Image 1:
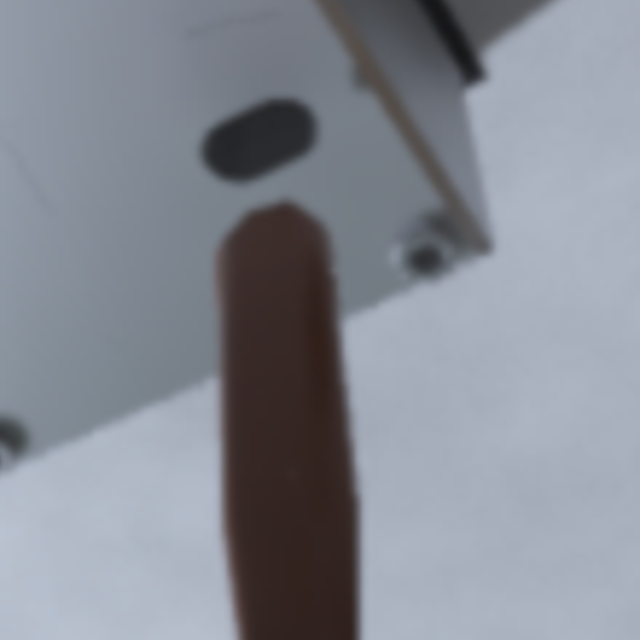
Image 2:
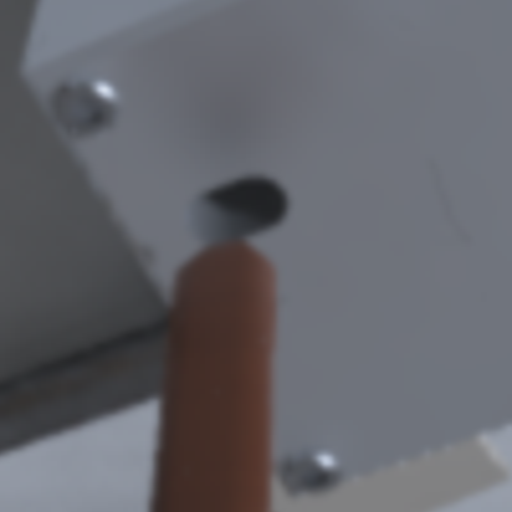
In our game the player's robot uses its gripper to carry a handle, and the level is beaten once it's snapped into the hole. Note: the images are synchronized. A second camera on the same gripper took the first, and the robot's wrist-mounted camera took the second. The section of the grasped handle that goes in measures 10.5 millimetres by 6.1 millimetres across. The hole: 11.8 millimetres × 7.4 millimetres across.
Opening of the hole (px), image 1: (260, 141)
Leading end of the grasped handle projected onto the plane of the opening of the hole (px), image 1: (270, 155)
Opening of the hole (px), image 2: (235, 211)
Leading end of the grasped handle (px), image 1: (272, 221)
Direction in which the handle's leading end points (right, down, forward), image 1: [-0.08, -0.56, 0.82]
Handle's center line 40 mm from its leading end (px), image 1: (293, 552)
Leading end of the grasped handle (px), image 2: (226, 257)
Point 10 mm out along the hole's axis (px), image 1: (261, 202)
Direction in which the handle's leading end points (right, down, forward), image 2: [0.08, -0.53, 0.85]

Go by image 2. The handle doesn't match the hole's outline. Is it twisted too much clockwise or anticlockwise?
clockwise

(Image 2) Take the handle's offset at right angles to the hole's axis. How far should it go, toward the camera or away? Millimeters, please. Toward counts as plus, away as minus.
-1.7 mm
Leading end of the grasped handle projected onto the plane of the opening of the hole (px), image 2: (227, 198)
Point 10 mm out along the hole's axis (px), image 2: (234, 266)
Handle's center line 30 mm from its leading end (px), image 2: (213, 453)
